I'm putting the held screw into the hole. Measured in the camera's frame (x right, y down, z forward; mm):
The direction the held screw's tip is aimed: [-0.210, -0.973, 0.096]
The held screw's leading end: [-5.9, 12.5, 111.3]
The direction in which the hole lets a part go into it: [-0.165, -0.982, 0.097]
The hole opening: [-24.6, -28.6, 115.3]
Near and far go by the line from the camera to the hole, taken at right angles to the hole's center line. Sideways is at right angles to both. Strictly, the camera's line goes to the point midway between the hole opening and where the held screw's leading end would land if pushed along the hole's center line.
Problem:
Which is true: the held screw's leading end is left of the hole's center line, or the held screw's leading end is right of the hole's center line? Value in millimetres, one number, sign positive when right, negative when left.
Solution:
12

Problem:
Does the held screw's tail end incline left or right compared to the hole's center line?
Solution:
right

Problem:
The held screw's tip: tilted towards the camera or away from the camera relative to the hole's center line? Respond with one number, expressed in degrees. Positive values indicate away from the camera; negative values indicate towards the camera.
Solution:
0
